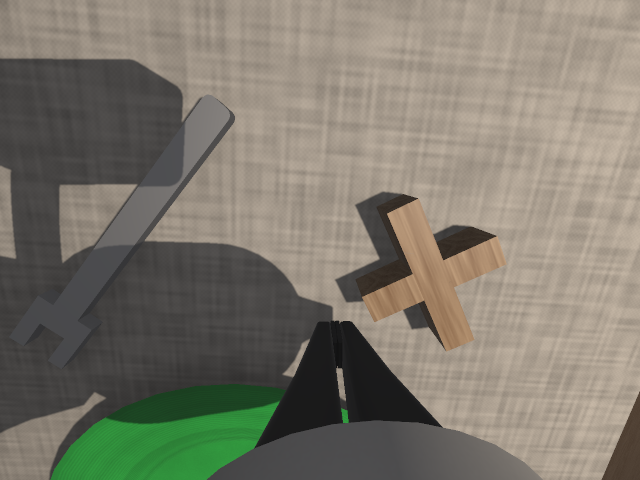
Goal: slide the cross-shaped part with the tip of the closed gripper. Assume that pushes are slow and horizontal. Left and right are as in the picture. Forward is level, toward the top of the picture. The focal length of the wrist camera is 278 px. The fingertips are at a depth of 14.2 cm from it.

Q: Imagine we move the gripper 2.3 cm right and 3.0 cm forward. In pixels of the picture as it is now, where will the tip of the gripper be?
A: [381, 276]

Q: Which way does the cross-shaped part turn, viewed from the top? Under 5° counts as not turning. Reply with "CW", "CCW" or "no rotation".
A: CW

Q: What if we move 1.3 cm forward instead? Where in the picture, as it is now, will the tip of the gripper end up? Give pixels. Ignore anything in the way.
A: [335, 309]

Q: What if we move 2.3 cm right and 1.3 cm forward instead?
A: [380, 309]

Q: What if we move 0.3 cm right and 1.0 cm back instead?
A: [340, 348]

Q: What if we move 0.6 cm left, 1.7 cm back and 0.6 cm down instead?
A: [322, 354]

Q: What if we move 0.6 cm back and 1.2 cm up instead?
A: [335, 357]
